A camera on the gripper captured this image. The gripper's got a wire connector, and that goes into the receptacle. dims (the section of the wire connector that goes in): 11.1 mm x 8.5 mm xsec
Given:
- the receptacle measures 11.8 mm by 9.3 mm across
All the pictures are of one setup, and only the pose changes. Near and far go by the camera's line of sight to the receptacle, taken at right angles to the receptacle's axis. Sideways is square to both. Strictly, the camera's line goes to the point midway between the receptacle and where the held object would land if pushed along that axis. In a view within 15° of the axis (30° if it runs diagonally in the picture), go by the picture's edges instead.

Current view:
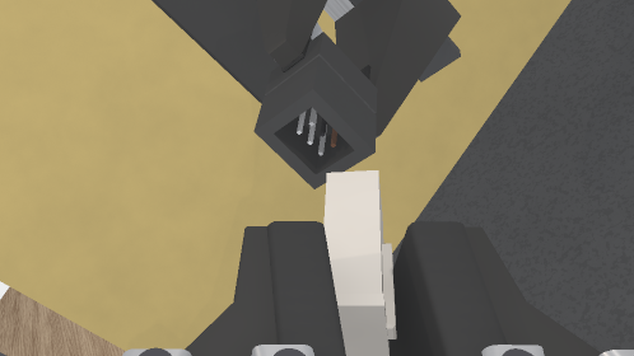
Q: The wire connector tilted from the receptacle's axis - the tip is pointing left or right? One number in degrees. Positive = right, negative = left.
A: -2
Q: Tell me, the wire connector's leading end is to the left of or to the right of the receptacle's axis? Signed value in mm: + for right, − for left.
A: 8
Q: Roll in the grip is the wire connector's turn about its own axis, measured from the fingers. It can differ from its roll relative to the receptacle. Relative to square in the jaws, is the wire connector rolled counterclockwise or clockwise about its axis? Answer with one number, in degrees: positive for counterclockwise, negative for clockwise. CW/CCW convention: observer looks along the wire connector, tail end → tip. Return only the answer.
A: 14
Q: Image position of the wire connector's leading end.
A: (355, 194)
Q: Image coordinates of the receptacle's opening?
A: (313, 142)
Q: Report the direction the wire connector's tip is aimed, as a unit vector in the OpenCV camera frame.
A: [0.17, -0.63, 0.75]
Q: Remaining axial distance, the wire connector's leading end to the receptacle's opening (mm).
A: 9 mm

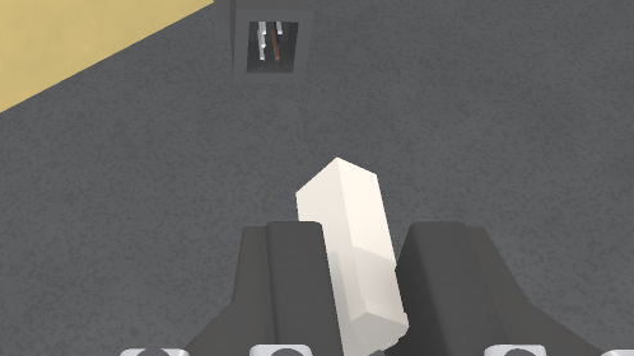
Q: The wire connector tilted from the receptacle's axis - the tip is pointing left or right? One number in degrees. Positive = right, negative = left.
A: 1
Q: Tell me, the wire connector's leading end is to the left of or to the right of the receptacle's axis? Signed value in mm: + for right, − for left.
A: 7
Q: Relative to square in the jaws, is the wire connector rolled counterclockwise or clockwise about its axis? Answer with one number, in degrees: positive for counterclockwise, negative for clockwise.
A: -31
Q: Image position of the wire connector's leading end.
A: (335, 182)
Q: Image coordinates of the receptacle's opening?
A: (271, 48)
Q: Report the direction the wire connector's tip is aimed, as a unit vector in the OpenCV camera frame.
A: [0.00, -0.74, 0.67]
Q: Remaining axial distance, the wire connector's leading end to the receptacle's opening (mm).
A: 28 mm

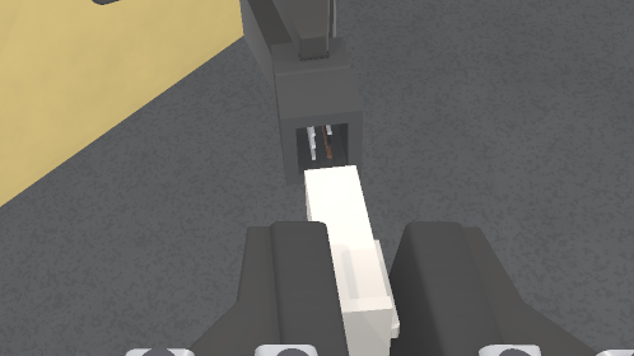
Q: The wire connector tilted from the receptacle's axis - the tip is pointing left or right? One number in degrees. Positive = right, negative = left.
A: 0
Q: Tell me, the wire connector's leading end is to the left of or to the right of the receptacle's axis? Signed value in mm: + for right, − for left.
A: 0
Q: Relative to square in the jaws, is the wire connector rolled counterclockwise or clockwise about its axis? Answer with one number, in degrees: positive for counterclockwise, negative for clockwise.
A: 9
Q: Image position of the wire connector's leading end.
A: (330, 189)
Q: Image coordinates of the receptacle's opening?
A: (322, 149)
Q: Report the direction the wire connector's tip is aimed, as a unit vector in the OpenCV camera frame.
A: [0.00, -0.68, 0.73]
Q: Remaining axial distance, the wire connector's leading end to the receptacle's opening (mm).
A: 10 mm

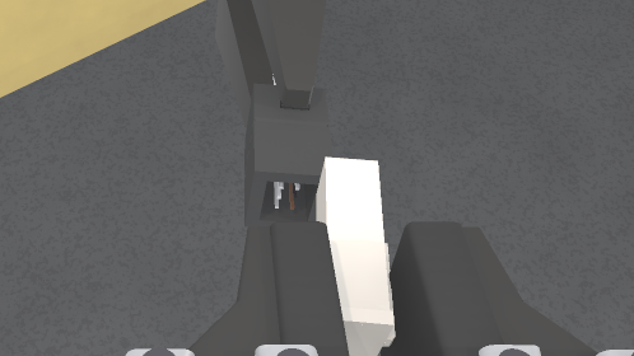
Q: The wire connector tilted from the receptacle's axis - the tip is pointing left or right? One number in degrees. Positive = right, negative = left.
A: 4
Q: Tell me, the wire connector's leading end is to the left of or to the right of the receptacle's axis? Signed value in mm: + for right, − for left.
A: 11
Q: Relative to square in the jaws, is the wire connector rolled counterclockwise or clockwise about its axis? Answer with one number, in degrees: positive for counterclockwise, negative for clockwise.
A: 0
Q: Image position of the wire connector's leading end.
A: (345, 177)
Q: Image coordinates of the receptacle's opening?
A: (287, 203)
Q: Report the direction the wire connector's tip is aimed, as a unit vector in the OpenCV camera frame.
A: [0.09, -0.79, 0.61]
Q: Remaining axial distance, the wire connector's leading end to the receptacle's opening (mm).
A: 3 mm

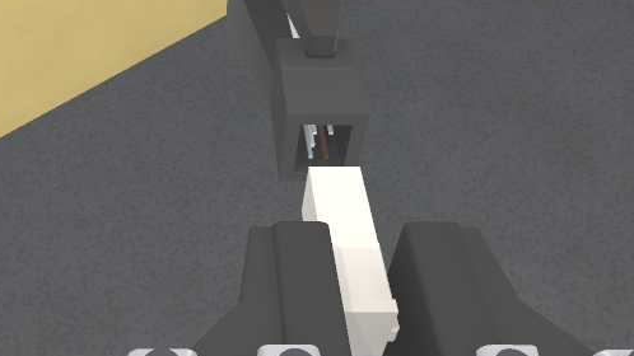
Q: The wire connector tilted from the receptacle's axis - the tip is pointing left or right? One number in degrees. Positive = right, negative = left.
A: 0
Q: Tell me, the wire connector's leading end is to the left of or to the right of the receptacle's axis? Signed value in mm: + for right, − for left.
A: 0
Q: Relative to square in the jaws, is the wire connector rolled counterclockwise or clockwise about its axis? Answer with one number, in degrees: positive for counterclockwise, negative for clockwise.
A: 0
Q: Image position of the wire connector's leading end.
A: (329, 188)
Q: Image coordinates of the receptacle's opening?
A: (322, 149)
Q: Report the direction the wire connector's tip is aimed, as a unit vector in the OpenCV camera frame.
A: [0.00, -0.69, 0.72]
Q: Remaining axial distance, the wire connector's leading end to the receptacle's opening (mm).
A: 10 mm

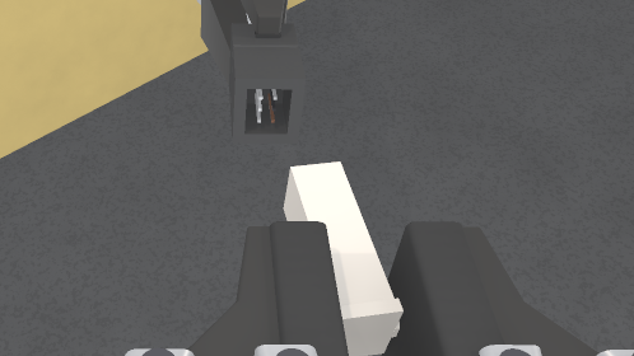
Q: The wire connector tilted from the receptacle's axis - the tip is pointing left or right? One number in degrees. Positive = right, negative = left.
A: -7
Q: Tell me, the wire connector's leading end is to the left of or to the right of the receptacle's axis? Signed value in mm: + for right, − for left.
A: 6
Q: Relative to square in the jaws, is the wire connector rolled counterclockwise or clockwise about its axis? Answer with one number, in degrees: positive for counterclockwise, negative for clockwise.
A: -1
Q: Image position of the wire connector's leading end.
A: (310, 184)
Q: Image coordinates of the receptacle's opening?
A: (267, 112)
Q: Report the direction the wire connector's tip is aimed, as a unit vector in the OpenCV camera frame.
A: [-0.16, -0.72, 0.67]
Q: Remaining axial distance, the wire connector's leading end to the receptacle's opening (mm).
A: 30 mm

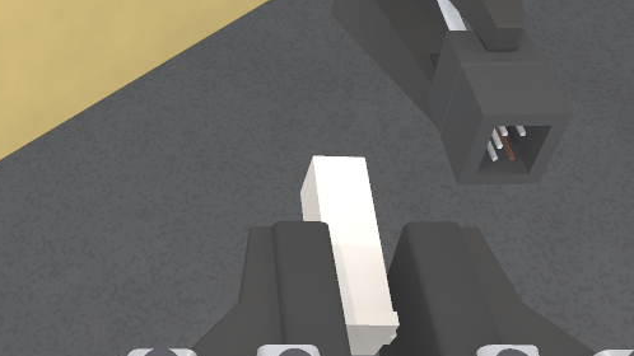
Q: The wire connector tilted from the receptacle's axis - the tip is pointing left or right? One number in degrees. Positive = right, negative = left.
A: 3
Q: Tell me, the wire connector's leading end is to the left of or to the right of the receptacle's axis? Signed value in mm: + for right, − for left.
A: -29
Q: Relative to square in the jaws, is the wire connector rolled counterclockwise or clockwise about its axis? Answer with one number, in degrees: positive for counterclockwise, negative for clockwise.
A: -3
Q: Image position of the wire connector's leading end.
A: (331, 174)
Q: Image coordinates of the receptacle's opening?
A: (512, 151)
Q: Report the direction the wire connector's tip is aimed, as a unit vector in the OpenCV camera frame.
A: [-0.01, -0.82, 0.58]
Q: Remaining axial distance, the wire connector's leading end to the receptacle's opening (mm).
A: 3 mm

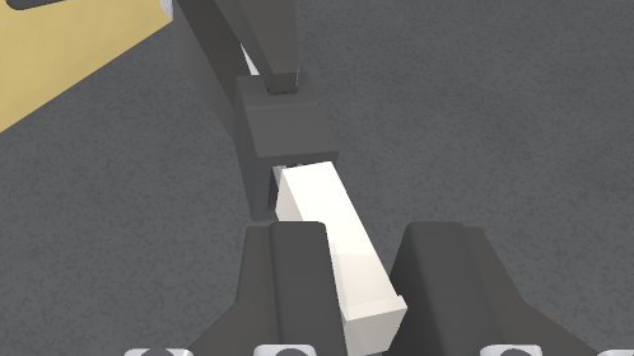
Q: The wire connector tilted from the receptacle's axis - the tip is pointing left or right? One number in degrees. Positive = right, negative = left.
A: -5
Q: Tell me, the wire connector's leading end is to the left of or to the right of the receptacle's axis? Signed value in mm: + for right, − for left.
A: 1
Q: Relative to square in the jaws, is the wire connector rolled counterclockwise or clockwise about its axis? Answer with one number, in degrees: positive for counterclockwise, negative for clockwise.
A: -1
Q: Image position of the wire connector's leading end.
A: (301, 185)
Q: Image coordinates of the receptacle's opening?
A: (293, 187)
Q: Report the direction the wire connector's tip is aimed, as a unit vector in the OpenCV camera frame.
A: [-0.23, -0.71, 0.66]
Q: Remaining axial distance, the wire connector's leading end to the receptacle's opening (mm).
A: 5 mm
